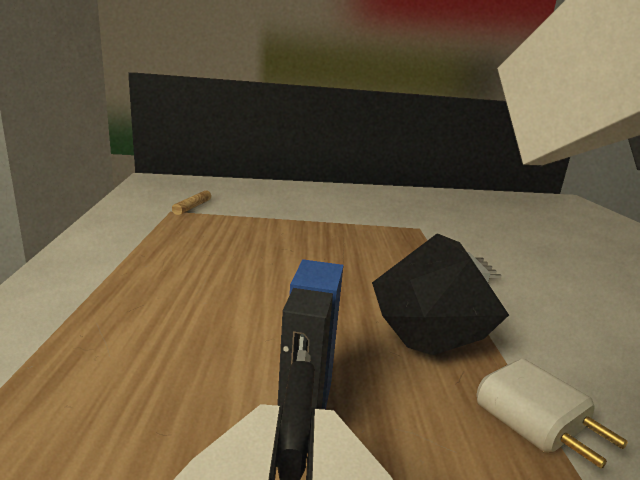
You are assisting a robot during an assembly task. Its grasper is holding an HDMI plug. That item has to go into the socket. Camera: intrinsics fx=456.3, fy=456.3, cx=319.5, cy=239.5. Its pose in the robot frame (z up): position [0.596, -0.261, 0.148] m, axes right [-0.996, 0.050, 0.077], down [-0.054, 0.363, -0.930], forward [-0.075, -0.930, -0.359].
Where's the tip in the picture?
[303, 366]

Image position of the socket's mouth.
[300, 350]

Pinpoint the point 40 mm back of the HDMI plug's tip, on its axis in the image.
[291, 460]

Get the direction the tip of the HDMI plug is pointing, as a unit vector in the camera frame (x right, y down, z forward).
[0.04, -0.37, 0.93]

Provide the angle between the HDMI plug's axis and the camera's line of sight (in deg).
37°

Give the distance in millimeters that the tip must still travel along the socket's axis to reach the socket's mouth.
10.5 mm

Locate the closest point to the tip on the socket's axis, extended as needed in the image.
[294, 367]

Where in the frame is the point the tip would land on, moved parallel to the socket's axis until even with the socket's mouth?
[308, 349]

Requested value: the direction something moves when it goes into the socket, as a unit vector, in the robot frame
[-0.20, -0.98, 0.00]

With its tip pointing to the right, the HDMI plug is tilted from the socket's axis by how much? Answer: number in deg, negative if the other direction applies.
-6

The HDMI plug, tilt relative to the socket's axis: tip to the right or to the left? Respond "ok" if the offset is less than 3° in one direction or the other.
left

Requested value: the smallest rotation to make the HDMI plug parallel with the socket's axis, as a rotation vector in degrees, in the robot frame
[1, 0, -6]

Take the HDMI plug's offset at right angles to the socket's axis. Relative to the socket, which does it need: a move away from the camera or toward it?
away

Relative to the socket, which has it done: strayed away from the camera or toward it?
toward

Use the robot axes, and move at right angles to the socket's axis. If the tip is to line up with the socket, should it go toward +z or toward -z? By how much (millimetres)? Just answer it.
-z, 1.1 mm

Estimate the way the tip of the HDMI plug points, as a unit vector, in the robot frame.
[-0.09, -1.00, 0.01]

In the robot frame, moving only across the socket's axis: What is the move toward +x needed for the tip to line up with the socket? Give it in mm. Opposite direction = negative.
+3.0

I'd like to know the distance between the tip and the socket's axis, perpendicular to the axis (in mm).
3.2 mm
